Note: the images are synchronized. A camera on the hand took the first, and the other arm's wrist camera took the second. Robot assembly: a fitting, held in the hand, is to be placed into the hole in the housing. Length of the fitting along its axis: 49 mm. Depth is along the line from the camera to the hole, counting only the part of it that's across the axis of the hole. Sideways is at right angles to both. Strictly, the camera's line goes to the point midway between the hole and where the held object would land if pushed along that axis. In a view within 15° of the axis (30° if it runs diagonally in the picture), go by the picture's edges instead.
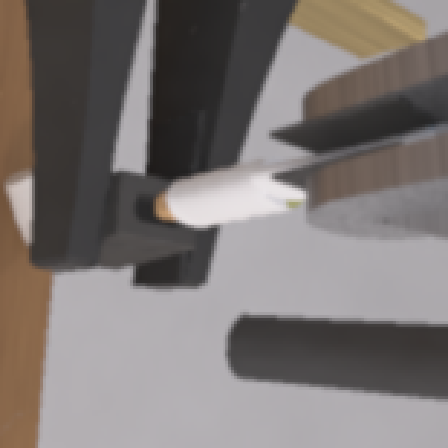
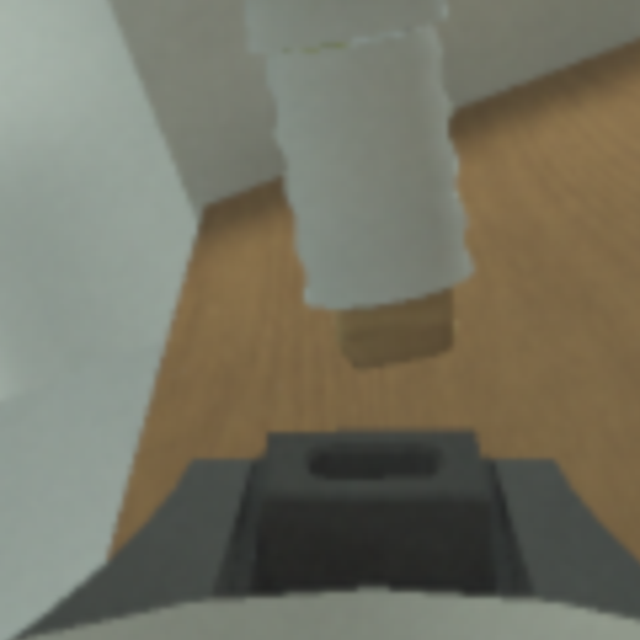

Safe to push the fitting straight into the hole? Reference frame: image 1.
Not yet. Swing the fitting's rear end 4° up in the image and 8° toward the camera, pivoting on its tip. Twist it 7° clockwise, as seen from its rear end. Move the fitting 0.6 mm up in the image and 2.4 mm away from the camera. Then slide it straight in.
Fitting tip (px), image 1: (173, 208)
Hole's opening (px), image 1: (159, 209)
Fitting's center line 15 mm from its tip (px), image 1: (244, 191)
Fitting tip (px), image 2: (400, 353)
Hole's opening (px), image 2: (373, 460)
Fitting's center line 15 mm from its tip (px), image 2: (366, 141)
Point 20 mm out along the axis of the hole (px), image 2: (374, 178)
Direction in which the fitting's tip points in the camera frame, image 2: [0.15, 0.95, 0.27]
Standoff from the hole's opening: 7.2 mm
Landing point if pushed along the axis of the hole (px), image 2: (399, 450)
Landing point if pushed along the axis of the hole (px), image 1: (149, 217)
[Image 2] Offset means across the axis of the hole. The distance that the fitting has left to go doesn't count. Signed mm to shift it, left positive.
1.8 mm
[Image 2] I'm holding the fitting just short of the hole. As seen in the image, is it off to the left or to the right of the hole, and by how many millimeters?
To the right, 1.8 mm
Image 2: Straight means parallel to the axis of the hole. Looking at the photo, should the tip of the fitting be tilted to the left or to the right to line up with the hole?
To the left.
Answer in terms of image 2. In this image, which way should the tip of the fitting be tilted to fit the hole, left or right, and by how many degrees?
Left, 9 degrees
